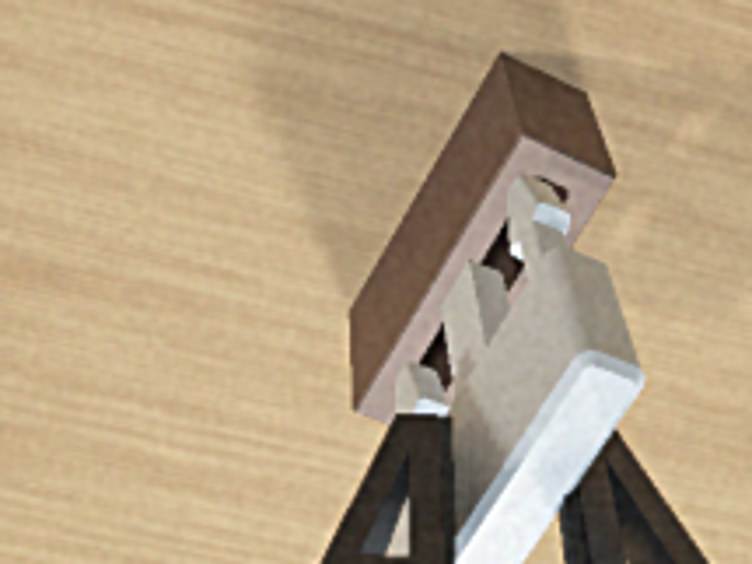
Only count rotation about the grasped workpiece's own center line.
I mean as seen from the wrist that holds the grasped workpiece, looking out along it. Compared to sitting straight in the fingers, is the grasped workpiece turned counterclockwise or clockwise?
Clockwise
